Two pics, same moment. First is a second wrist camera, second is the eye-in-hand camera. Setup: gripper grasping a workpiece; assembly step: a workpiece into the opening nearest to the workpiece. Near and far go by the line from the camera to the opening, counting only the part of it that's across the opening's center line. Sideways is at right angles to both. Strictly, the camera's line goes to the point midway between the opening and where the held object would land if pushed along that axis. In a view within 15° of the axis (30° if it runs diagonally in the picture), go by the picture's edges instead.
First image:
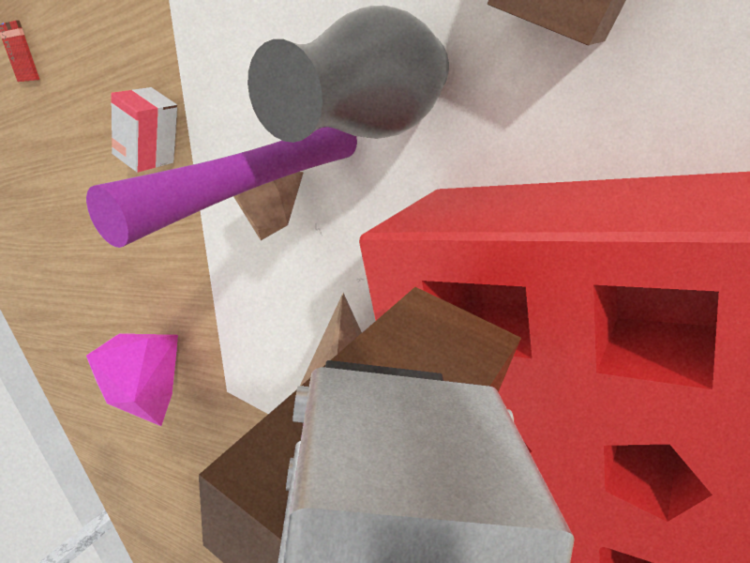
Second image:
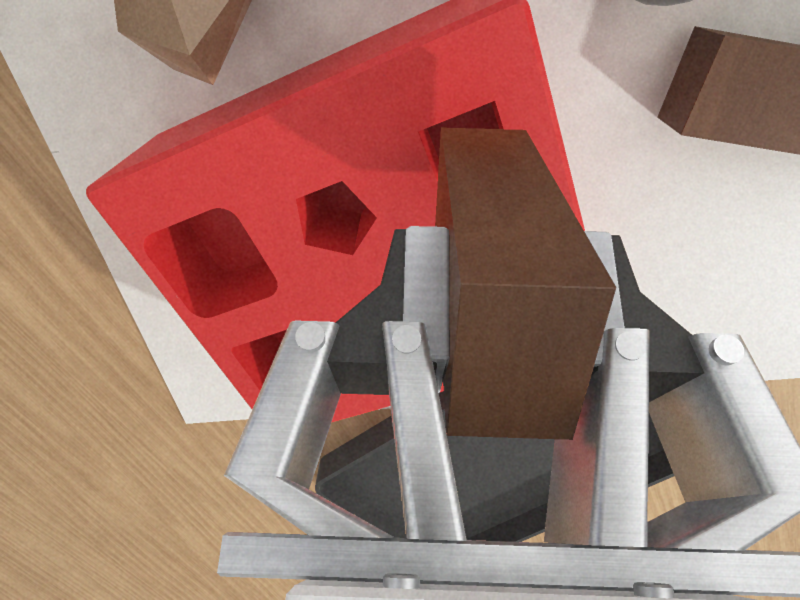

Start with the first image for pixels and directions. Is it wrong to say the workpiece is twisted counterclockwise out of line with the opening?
Yes
